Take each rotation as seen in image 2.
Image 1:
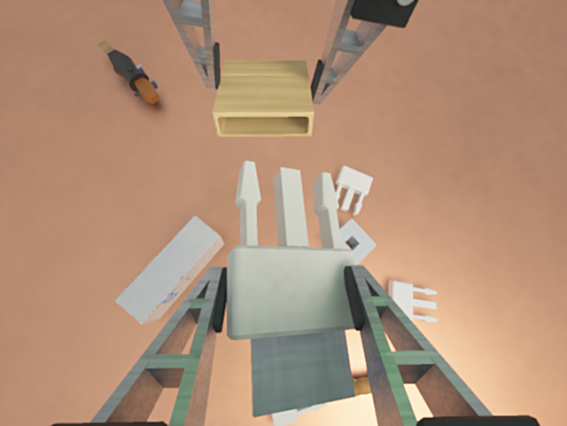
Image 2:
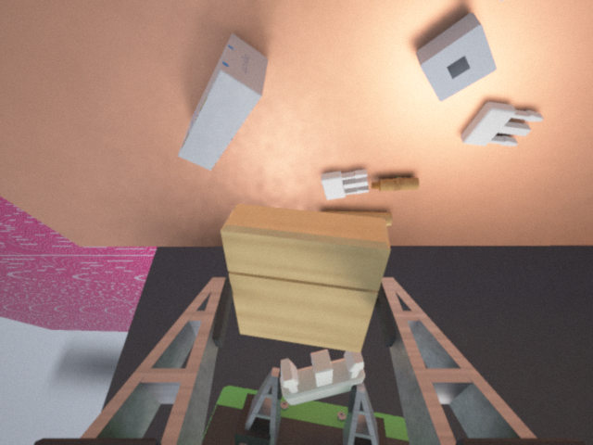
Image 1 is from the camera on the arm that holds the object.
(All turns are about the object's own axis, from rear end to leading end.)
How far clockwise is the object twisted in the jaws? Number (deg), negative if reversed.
-20
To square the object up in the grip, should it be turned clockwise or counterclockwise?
Clockwise
